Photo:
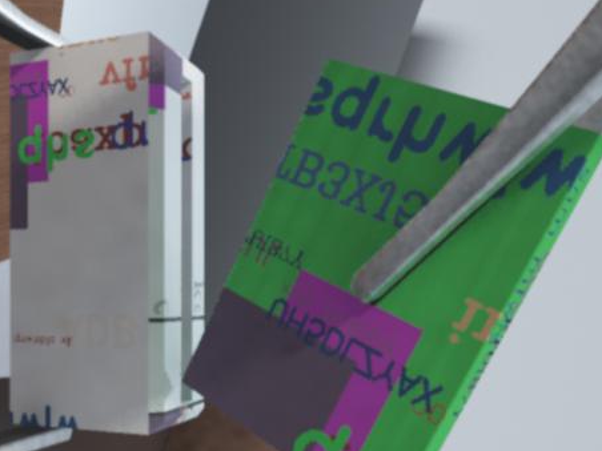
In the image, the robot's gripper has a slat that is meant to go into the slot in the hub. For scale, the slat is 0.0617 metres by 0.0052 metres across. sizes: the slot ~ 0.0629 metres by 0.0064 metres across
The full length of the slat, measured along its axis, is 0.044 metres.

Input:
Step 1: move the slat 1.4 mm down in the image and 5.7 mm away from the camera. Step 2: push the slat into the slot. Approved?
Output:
Not yet. Tilt the slat's tail end 23° up in the image and 23° away from the camera, pivoting on its leading end. Turn it 2° counterclockwise, as seen from its tail end. Then make that move, and guide it straight in.
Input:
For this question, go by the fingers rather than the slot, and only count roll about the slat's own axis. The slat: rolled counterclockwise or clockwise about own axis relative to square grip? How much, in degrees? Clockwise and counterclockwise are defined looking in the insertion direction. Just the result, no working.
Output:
2° clockwise
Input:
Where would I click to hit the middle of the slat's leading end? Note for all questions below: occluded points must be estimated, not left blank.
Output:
x=258, y=230
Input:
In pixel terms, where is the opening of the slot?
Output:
x=186, y=240
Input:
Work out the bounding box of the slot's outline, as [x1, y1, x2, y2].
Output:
[181, 73, 192, 404]
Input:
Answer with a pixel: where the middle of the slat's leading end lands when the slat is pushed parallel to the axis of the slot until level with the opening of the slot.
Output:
x=176, y=233
